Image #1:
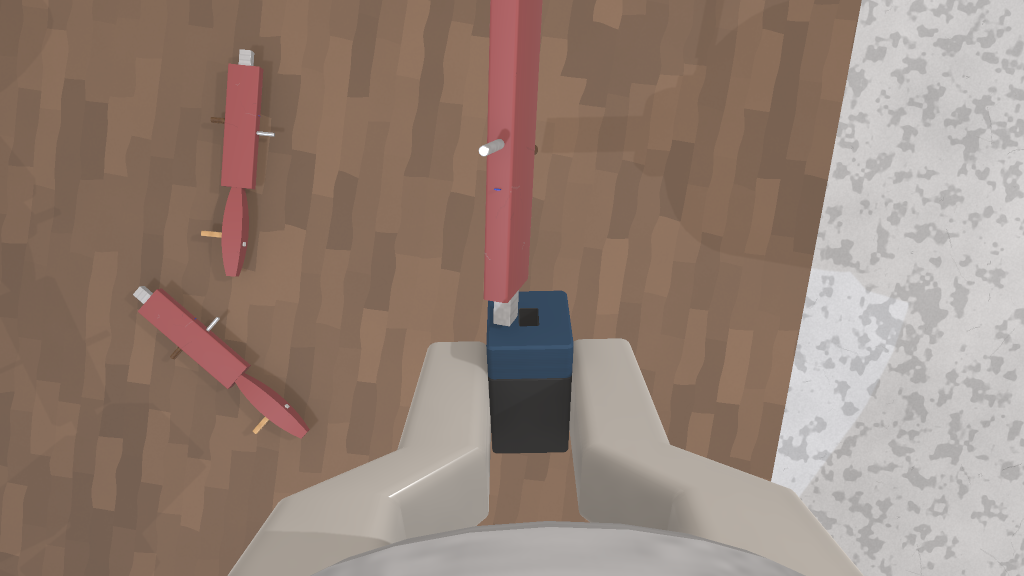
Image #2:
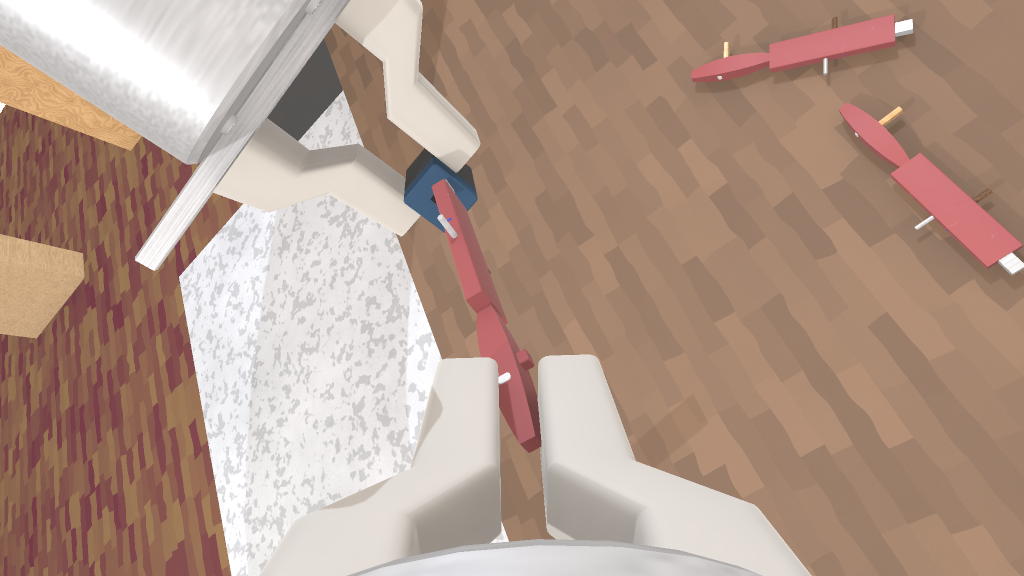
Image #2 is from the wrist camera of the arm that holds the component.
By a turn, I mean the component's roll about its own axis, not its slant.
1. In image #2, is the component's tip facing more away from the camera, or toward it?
Away
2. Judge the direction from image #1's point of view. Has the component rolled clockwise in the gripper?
No
